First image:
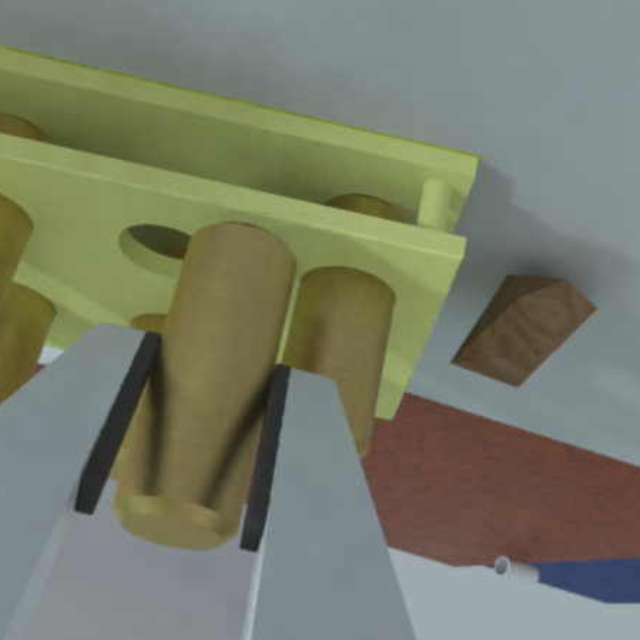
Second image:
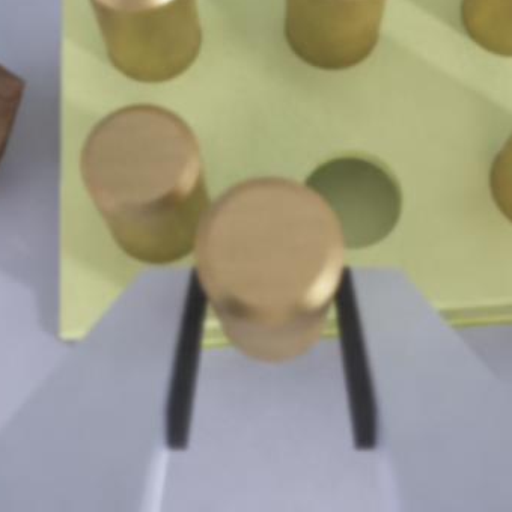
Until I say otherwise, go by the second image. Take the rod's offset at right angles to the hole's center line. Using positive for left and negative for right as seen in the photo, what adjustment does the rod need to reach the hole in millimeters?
-13 mm
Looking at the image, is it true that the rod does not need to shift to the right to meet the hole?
No
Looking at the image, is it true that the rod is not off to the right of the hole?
Yes
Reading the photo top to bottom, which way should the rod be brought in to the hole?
Toward the top
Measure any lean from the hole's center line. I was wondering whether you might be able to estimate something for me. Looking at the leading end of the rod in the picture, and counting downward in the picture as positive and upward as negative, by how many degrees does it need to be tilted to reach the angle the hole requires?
+2°
